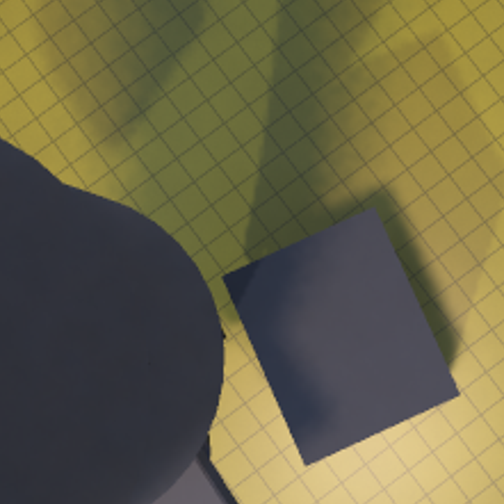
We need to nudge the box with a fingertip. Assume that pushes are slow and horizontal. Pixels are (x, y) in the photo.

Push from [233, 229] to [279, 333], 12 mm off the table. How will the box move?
It slides, and turns counterclockwise by about 30° (seen from above).
